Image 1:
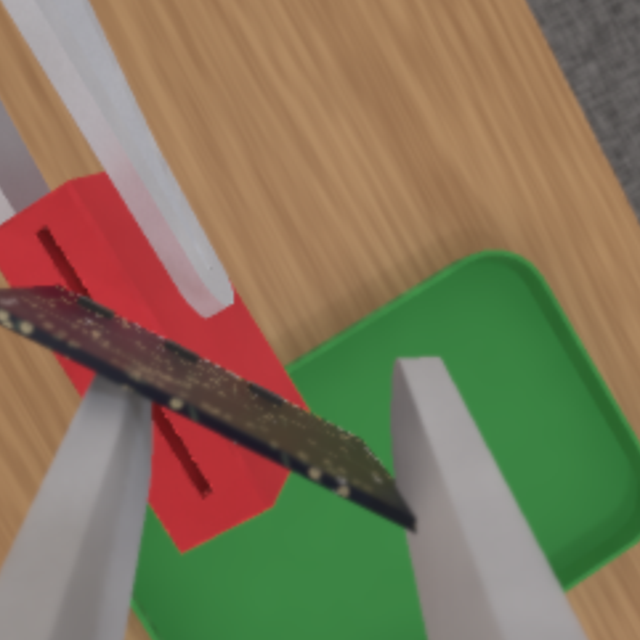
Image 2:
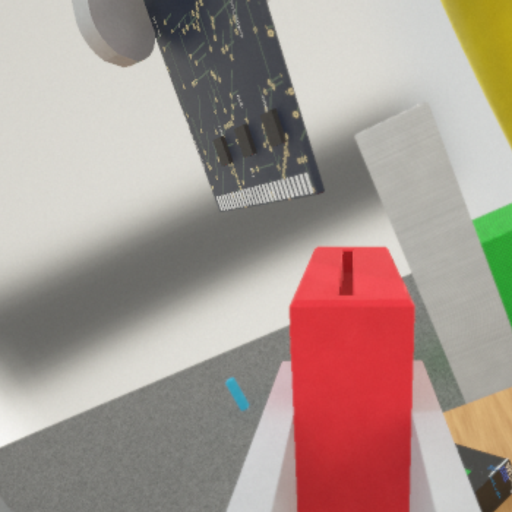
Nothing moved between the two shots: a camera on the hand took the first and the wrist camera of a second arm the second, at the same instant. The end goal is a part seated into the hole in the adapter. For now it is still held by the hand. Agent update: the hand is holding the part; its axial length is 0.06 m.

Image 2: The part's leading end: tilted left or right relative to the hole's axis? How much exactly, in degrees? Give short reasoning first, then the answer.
Leading end at (263, 204)
30 mm back along its center line: (212, 55)
If it were straight, that would be at (255, 49)
The difference has a component of 43.2 px left
At about 5.09 px/mm, that's 43.2 / 5.09 = 8.5 mm
Its back end leans asin(8.5 / 30) = 16° that way, so its leading end points right
Answer: 16° right

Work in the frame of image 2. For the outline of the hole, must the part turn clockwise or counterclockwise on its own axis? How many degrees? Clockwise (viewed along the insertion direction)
32° clockwise

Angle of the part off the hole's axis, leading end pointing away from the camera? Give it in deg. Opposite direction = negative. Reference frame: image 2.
1

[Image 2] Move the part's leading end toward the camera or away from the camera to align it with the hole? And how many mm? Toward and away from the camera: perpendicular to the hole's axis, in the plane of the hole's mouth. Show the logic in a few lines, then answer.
Image 2: leading end at (263, 204), hole at (347, 267)
Image 1: leading end at (210, 366), hole at (124, 364)
Let g be the gap along the axis, d the offset away from image 2's camera, and s the offset to the right in image 2
s ≈ -17.4 mm
In image 2 it looks 13.7 mm out along the axis: 0.99 g + 0.16 d + 0.01 s = 13.7
In image 1 it looks 8.8 mm across the axis (down is positive): 1.0 d - 0.06 s = 8.8
Solving: g = 12.8 mm, d = 7.8 mm
Answer: 7.8 mm toward

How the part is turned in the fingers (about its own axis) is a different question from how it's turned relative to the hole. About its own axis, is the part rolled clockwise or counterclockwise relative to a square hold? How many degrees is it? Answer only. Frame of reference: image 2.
28° clockwise
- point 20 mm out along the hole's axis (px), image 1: (84, 397)
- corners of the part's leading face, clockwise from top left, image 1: (64, 286), (357, 436), (353, 444), (59, 295)
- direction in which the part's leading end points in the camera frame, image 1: [-0.06, -0.07, 1.00]
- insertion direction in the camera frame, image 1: [0.17, -0.24, 0.96]
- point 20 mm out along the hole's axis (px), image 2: (346, 169)
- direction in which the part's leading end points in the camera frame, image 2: [0.28, 0.90, 0.33]
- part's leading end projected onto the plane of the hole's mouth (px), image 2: (266, 263)
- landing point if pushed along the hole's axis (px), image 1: (228, 347)

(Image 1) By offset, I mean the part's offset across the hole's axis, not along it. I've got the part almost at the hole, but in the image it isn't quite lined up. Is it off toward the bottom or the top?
top

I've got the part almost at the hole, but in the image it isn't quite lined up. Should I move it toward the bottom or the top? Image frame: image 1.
bottom
